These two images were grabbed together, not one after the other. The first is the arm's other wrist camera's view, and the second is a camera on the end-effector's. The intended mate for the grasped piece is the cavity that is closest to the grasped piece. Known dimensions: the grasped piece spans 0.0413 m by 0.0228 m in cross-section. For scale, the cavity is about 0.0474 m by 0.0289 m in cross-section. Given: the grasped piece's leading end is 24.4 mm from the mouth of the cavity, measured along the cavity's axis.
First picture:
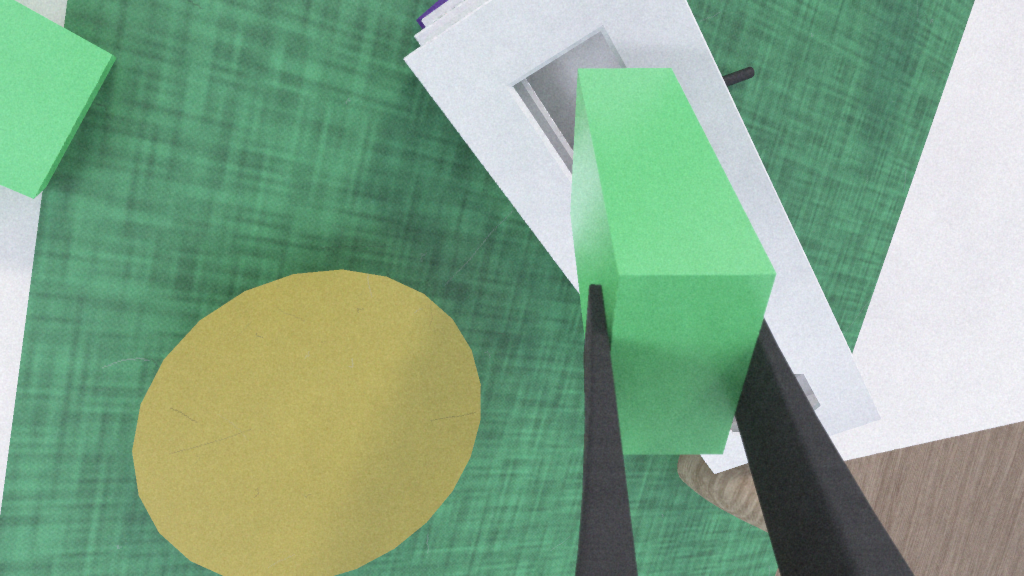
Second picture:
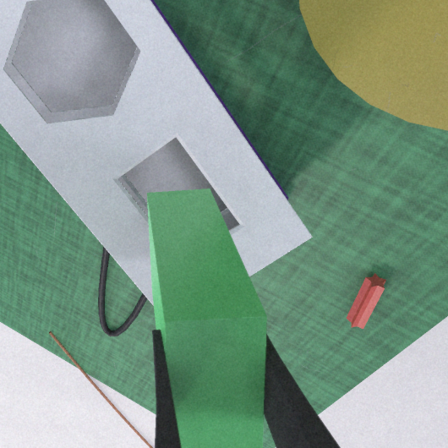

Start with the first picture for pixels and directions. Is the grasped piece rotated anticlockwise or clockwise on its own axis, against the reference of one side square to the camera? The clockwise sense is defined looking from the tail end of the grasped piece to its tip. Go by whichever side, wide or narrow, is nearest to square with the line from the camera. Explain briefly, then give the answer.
Across its tip, its midline runs from (573, 146) to (660, 145)
Square to the camera, that would run from (575, 158) to (659, 133)
So it's rolled about 18° clockwise
Final answer: Clockwise
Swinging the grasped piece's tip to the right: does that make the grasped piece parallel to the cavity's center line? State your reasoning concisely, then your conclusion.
Tip at (616, 146)
50 mm back along its center line: (645, 256)
If it were straight, that would be at (639, 257)
The difference has a component of 6.6 px to the right
At about 5.01 px/mm, that's 6.6 / 5.01 = 1.3 mm
Its tail end leans asin(1.3 / 50) = 1° that way, so its tip points to the left
Final answer: Yes
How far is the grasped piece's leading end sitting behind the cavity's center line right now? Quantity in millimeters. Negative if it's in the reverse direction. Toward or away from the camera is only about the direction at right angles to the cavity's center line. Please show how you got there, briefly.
The first picture: tip at (616, 146), cavity at (596, 127)
The second picture: tip at (179, 242), cavity at (180, 202)
Let g be the gap along the axis, d the offset away from the first picture's camera, and s the offset to the right in the first picture
s ≈ 4.7 mm
In the first picture it looks 5.6 mm out along the axis: 0.43 g + 0.9 d - 0.02 s = 5.6
In the second picture it looks 13.8 mm out along the axis: 0.38 g - 0.92 d - 0.05 s = 13.8
Solving: g = 24.2 mm, d = -5.2 mm
Final answer: -5.2
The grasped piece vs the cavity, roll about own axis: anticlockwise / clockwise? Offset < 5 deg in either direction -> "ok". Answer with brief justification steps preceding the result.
Across its tip, its midline runs from (573, 146) to (660, 145)
Matched to the cavity, that would run from (579, 167) to (656, 123)
So it's rolled about 33° clockwise
Final answer: Clockwise
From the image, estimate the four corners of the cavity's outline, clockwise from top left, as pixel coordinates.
(512, 87), (600, 32), (674, 164), (592, 207)
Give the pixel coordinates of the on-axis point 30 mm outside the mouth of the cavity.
(603, 176)
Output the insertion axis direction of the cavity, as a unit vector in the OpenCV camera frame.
[0.03, -0.62, 0.78]
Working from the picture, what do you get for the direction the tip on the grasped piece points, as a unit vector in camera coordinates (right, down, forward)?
[0.01, -0.62, 0.79]
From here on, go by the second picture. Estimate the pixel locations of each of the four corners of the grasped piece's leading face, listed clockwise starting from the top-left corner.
(146, 192), (209, 188), (210, 288), (152, 291)
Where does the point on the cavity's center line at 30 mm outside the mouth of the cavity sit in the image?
(190, 232)
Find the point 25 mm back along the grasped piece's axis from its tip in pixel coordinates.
(187, 274)
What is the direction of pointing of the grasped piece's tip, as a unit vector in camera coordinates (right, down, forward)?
[0.03, -0.37, 0.93]
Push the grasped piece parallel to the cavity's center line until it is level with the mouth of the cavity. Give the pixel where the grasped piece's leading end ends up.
(172, 217)
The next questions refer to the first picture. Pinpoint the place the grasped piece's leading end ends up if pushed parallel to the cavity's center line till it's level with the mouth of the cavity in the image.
(609, 108)
